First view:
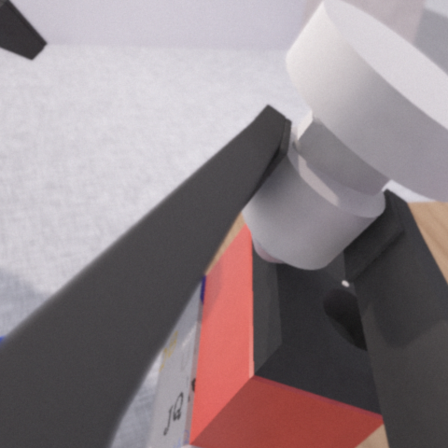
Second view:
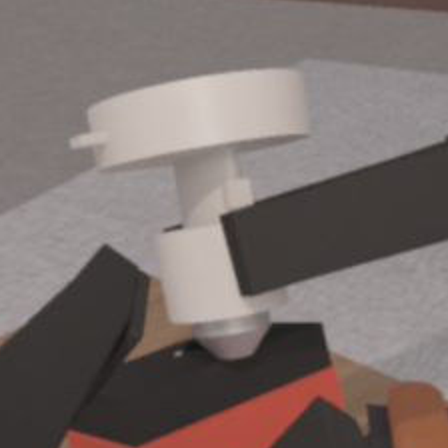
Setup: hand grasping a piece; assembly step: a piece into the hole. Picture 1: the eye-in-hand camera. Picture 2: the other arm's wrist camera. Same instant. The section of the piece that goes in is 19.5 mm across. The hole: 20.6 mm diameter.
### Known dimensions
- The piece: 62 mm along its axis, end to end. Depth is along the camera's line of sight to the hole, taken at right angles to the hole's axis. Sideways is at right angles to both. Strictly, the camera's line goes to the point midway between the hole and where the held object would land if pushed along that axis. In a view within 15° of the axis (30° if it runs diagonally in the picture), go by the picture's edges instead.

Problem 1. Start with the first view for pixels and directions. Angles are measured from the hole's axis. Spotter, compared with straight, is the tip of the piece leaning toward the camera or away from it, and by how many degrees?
Away from the camera, 5°
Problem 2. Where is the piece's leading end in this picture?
(267, 249)
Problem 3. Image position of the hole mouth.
(353, 318)
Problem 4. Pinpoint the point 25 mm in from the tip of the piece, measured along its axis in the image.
(319, 188)
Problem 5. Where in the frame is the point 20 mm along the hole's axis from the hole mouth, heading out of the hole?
(399, 270)
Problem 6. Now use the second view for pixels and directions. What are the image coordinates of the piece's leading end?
(235, 355)
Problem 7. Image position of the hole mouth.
(218, 339)
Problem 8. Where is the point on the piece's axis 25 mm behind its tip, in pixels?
(219, 254)
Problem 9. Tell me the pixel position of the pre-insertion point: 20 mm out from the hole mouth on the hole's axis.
(200, 270)
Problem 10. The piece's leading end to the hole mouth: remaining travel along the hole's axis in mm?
0.6 mm
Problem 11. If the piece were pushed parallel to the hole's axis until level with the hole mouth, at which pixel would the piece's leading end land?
(236, 357)
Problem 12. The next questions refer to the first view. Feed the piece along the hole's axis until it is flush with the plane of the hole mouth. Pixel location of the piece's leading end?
(266, 251)
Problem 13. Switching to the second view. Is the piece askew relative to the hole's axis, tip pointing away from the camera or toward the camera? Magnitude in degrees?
2 deg toward
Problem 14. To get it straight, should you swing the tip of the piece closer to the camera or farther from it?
farther
